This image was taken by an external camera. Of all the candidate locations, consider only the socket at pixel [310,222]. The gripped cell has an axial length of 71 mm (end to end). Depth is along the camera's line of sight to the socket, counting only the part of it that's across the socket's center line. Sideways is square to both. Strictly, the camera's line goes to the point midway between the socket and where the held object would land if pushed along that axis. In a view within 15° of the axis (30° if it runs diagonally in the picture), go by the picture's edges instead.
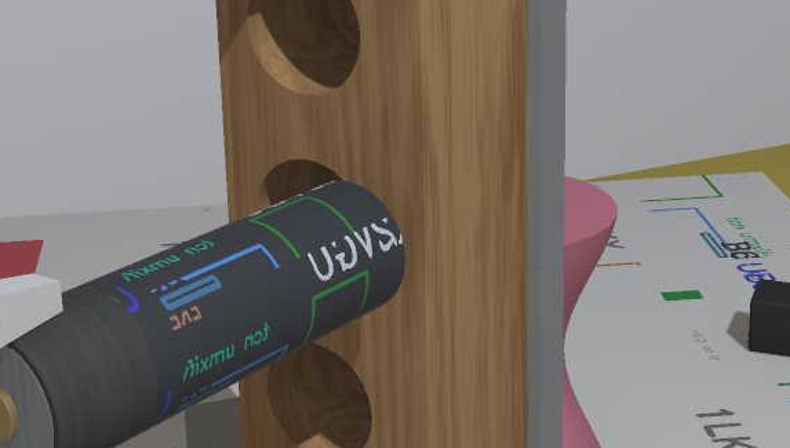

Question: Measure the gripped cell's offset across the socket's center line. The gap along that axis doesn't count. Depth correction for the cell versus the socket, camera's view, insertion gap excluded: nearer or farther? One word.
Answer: farther
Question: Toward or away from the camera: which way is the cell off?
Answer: Toward the camera
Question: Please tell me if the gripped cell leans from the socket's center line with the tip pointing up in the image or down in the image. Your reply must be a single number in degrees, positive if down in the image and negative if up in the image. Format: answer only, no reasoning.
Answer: +4
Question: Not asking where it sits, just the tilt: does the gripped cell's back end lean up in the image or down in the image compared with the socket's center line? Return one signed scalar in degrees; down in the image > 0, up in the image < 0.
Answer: -4
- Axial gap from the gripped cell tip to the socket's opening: 5.7 mm
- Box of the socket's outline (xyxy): [257, 159, 365, 284]
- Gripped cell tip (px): (352, 244)
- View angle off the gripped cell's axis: 43°
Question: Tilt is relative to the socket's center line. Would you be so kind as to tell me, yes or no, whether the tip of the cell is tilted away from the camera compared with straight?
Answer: No
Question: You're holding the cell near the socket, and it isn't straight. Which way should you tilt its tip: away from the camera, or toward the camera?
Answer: away
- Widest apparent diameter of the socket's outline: 132 px
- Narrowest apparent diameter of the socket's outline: 100 px
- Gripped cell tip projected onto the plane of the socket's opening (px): (372, 233)
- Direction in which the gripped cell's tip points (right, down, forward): [0.61, -0.23, 0.76]
